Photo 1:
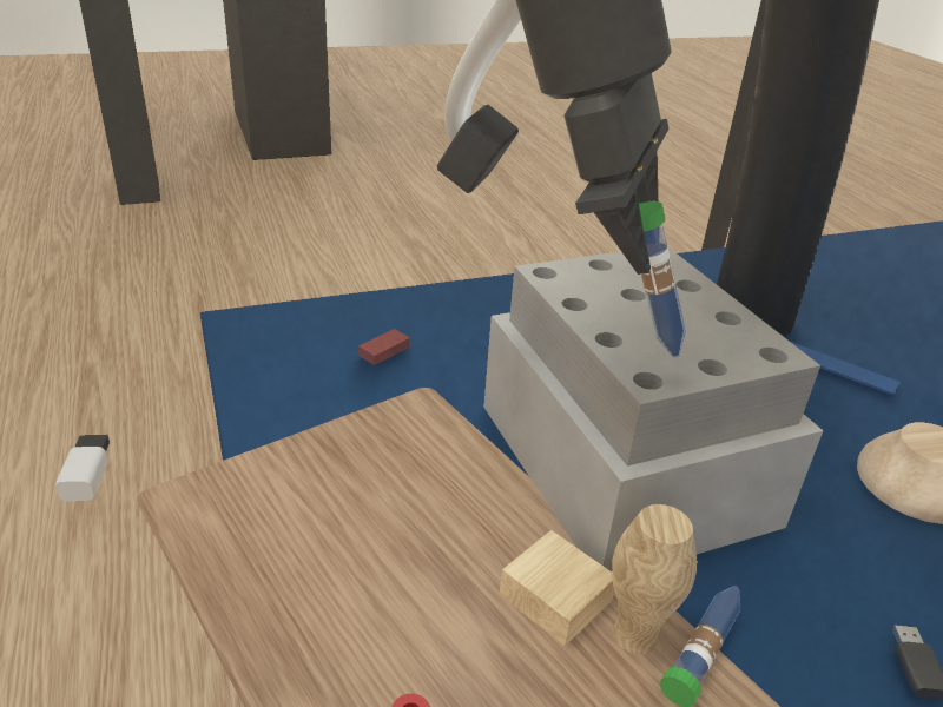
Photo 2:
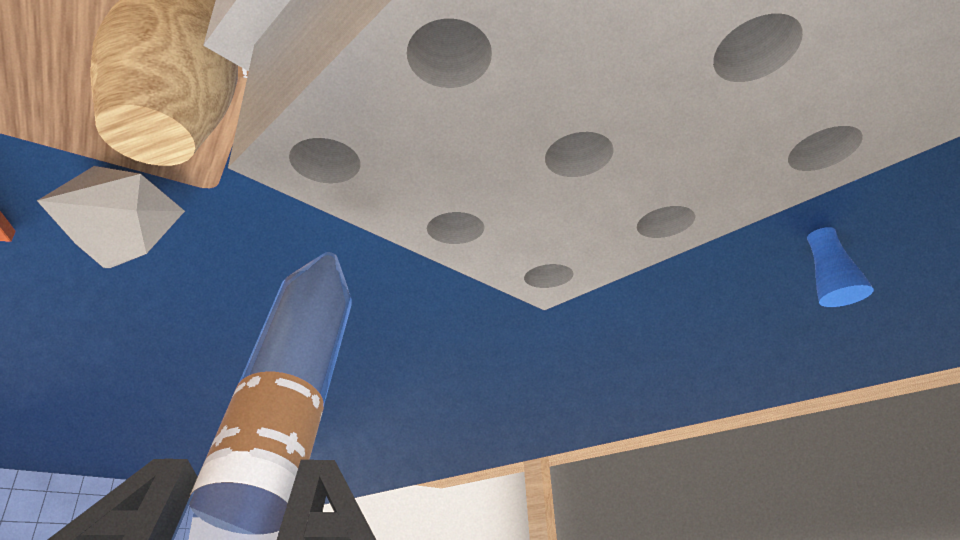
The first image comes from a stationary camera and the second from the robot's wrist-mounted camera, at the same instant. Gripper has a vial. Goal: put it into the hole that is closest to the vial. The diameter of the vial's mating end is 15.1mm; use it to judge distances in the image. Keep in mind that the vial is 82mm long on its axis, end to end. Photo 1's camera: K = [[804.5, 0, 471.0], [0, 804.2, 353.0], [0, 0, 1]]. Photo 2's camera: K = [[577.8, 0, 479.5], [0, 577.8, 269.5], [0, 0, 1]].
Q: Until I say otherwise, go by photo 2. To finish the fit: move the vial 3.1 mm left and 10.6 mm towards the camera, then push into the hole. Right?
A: Not yet. Tilt the vial's tail end 9 degrees right and 20 degrees away from the camera, pivoting on its tip. Then make that move, and slide it straight in.
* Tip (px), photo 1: (676, 355)
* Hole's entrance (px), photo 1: (648, 380)
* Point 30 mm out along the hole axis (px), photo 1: (658, 332)
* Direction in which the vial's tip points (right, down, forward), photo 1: [0.31, 0.84, 0.46]
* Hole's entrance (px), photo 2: (325, 161)
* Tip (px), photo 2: (329, 258)
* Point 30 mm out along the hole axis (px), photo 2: (312, 276)
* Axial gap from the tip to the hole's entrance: 19.3 mm
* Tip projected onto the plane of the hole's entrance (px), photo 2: (335, 191)
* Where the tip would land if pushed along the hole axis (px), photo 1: (668, 386)
